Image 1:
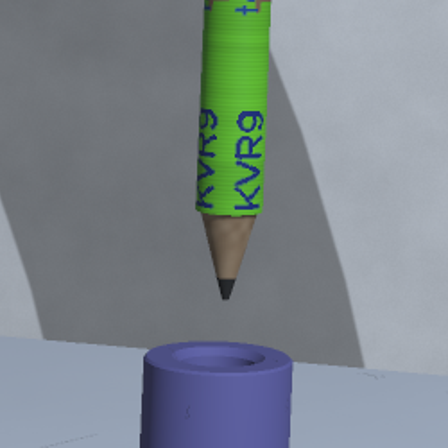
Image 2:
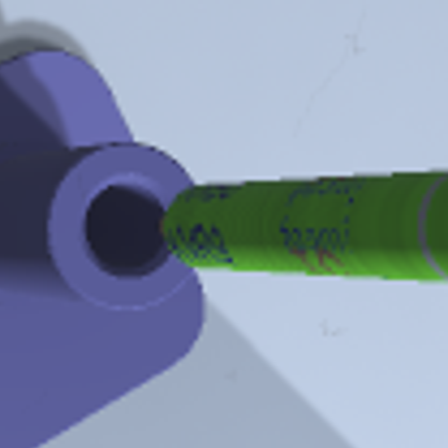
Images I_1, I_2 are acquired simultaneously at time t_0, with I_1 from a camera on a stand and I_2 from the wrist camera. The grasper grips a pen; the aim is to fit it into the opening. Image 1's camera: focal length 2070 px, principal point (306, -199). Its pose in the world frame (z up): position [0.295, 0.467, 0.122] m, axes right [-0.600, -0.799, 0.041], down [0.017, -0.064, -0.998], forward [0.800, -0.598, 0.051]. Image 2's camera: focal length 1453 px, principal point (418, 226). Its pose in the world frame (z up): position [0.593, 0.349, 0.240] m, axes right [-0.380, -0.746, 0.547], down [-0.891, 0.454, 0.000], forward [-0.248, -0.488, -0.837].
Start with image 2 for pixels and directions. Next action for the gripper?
Shift the pen 0.7 mm to the near side. Then push it straight in.
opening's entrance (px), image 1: (218, 356)
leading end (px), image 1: (225, 299)
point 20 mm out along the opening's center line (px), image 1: (224, 225)
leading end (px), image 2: (159, 226)
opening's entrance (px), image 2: (129, 226)
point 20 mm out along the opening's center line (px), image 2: (190, 225)
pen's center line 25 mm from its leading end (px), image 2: (244, 226)
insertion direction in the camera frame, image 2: [-0.55, 0.00, 0.84]
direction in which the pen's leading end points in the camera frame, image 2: [-0.55, 0.00, 0.84]
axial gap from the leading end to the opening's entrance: 8.7 mm
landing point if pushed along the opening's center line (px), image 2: (134, 226)
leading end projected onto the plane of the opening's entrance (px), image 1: (223, 356)
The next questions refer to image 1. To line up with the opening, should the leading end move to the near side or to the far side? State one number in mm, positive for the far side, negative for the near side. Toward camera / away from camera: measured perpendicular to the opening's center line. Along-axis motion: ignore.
0.0
